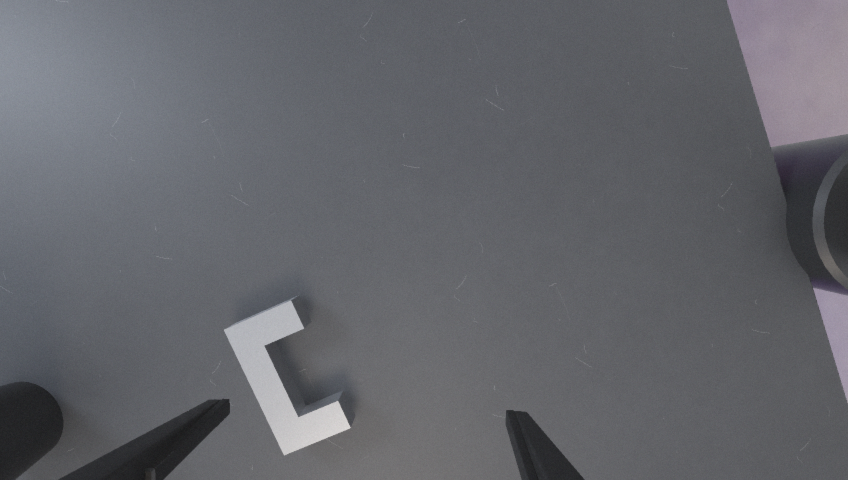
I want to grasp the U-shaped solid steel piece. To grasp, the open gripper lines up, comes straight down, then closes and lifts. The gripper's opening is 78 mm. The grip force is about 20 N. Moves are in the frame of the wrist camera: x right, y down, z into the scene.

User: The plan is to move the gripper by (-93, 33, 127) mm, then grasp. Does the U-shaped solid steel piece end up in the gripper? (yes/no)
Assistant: yes

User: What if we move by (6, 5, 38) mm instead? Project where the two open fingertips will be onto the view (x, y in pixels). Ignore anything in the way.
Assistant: (292, 380) and (503, 388)

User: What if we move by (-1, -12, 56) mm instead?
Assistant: (289, 326) and (478, 332)

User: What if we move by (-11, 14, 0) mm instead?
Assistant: (191, 455) and (465, 467)

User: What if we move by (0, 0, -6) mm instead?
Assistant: (220, 414) and (510, 426)

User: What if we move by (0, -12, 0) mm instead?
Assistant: (230, 364) and (505, 374)

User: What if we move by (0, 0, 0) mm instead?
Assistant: (230, 406) and (505, 417)

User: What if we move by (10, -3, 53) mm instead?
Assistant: (313, 349) and (505, 356)

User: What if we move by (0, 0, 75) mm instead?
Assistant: (302, 343) and (473, 349)
